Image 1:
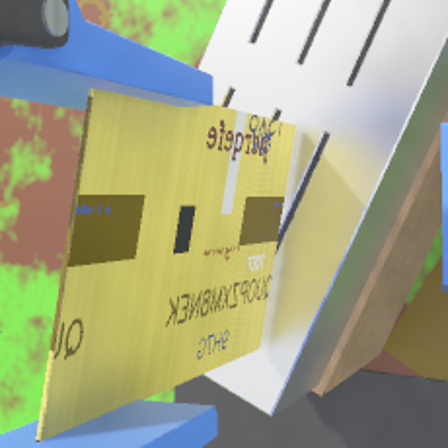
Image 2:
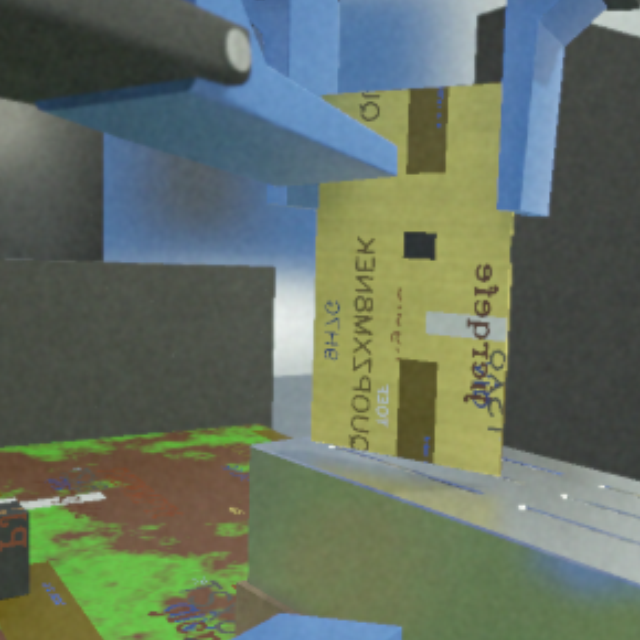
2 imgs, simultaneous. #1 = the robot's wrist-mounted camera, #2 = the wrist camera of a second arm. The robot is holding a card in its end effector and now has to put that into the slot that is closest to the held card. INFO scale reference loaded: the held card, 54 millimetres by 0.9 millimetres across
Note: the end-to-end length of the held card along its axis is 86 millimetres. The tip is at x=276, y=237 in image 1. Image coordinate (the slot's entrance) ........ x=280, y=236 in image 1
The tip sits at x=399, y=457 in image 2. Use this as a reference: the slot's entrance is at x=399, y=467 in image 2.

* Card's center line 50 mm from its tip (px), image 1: x=180, y=248
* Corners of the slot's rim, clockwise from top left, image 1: x=322, y=135, x=327, y=138, x=239, y=334, x=234, y=331
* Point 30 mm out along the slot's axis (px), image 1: x=229, y=242
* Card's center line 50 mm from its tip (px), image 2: x=407, y=246
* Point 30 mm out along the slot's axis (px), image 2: x=404, y=342
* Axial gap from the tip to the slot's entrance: 2.4 mm
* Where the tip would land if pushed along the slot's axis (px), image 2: x=399, y=467
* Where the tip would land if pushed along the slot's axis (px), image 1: x=280, y=236
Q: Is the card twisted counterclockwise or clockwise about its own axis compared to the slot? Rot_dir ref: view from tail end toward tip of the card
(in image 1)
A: Counterclockwise
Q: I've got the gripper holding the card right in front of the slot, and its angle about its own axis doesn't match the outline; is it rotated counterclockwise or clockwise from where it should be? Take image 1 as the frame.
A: It's rotated 16° counterclockwise from where it should be.
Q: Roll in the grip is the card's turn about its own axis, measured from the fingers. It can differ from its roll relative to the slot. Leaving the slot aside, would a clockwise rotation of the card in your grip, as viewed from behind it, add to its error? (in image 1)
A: Yes
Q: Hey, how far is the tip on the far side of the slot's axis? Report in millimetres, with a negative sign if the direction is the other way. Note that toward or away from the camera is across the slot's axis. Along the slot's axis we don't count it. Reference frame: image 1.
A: 0.0
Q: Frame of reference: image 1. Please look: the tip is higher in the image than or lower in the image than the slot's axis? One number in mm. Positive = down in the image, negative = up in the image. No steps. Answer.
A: 0.0
